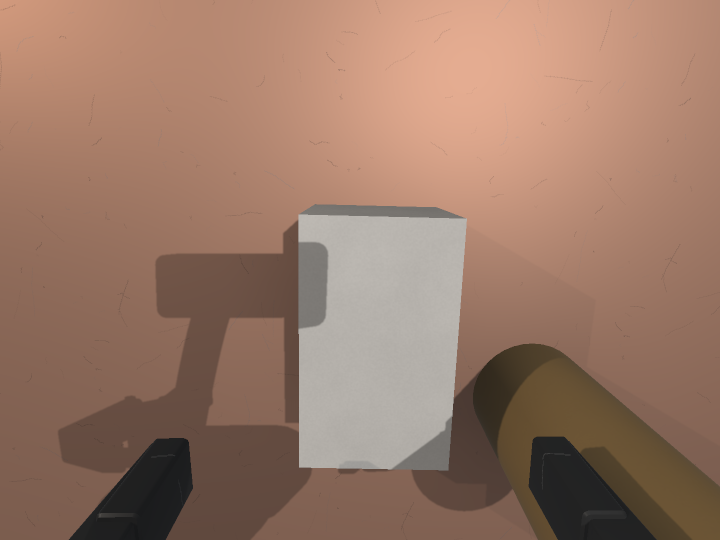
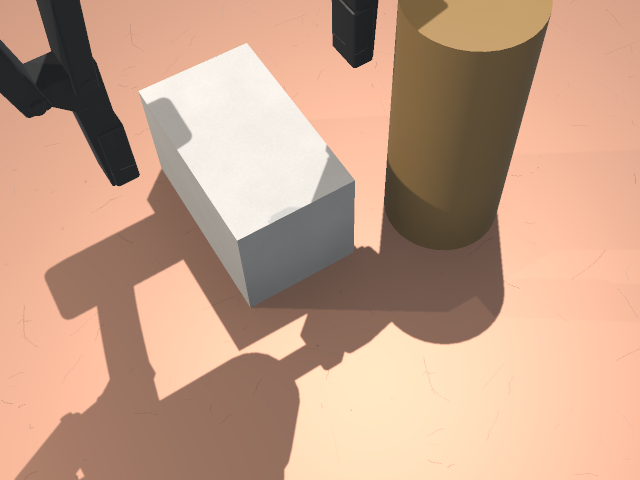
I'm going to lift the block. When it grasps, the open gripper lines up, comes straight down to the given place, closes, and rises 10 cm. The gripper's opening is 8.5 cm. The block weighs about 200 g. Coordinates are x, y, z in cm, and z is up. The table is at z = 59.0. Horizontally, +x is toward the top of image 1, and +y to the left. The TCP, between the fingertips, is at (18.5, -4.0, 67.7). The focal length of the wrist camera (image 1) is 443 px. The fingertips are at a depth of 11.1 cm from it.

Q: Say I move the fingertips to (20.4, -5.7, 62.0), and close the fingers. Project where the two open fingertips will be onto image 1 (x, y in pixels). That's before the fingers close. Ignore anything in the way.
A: (291, 319) and (522, 319)

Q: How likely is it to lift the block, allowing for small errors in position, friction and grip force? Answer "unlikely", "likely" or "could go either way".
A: likely
